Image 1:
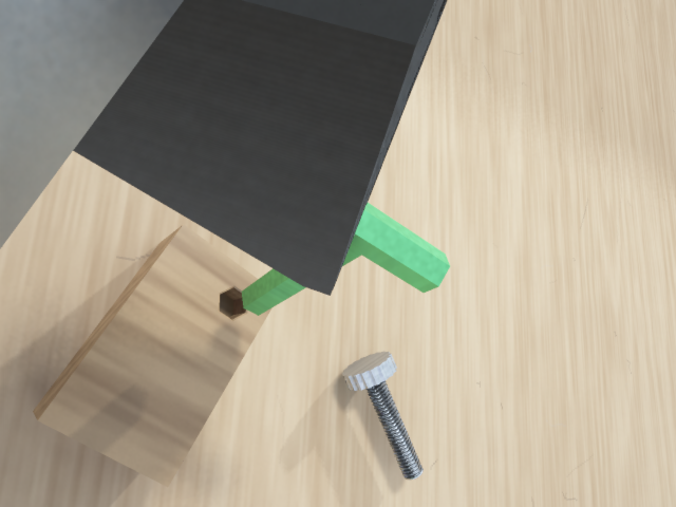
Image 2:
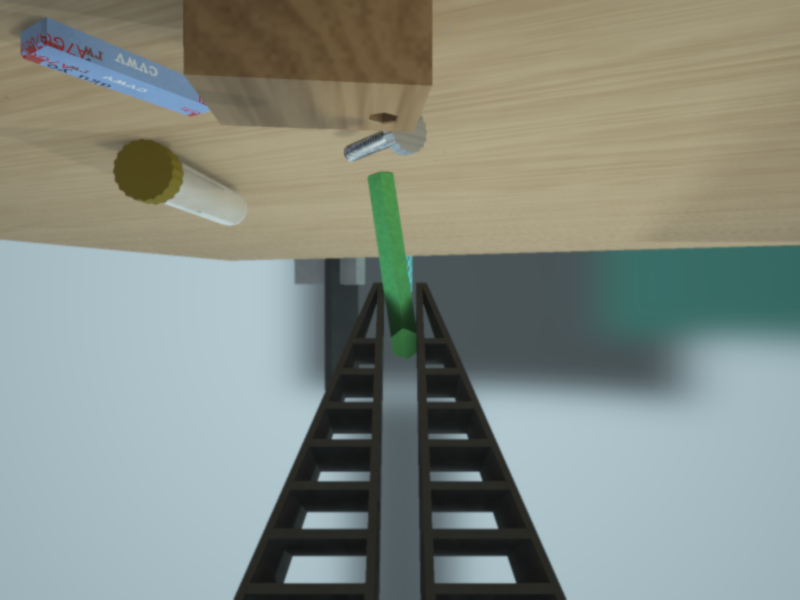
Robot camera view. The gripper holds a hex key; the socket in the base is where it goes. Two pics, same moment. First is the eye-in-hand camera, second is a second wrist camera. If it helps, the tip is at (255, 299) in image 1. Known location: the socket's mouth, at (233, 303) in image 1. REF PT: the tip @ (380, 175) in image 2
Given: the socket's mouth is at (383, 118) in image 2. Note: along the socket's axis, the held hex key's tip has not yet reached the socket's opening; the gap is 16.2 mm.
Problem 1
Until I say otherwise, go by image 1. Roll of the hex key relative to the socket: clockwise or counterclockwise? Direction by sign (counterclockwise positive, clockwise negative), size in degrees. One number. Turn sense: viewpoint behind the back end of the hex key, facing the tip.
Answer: 6
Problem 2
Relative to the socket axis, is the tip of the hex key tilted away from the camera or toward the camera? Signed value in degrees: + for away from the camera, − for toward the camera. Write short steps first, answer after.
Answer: Tip at (255, 299)
50 mm back along its center line: (369, 225)
If it were straight, that would be at (373, 270)
The difference has a component of 9.8 px away from the camera
At about 4.51 px/mm, that's 9.8 / 4.51 = 2.2 mm
Its back end leans asin(2.2 / 50) = 3° that way, so its tip points toward the camera
=> -3
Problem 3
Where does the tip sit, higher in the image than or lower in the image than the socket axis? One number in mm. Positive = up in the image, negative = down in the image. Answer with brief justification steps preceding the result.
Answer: Tip at (255, 299), socket at (233, 303)
Gap along the axis ≈ 16.2 mm
Pushed straight in, it lands at (232, 305)
Its miss has a component of 1.8 px down in the image
Scale that way ≈ 3.57 px/mm
Offset = 1.8 / 3.57 = 0.5 mm
=> -0.5
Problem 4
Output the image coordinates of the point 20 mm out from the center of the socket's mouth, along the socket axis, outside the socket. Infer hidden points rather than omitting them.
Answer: (263, 295)
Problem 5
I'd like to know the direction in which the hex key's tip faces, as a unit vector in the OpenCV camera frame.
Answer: [-0.53, 0.33, 0.78]
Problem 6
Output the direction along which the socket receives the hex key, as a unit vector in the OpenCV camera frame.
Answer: [-0.54, 0.18, 0.82]
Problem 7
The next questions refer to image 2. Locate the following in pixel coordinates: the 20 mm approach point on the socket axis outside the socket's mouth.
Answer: (383, 188)
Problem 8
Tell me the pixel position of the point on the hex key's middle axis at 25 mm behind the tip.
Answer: (393, 261)
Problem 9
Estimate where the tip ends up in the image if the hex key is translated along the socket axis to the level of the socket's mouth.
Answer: (380, 118)
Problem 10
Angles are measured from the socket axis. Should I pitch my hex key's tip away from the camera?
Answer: No.
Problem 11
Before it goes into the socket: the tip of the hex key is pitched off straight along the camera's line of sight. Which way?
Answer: Away from the lens
